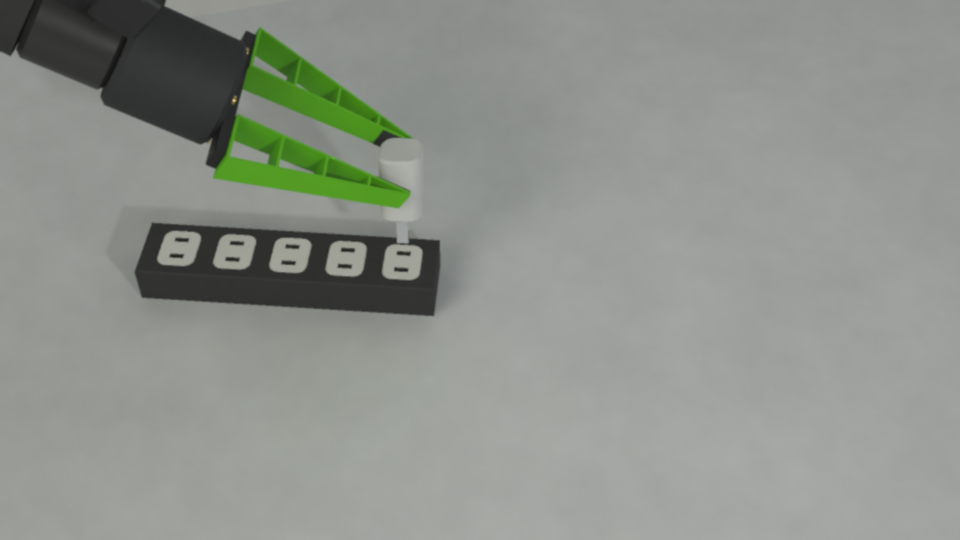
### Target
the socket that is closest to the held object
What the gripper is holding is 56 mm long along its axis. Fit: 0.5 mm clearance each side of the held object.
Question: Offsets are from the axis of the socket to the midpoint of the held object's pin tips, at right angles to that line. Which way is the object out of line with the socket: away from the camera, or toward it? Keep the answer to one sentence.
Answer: It is out of line away from the camera.

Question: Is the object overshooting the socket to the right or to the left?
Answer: right

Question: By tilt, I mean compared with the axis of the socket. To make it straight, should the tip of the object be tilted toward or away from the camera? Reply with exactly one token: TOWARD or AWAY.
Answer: AWAY

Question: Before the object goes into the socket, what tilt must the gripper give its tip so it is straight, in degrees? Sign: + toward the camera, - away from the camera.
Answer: -12°
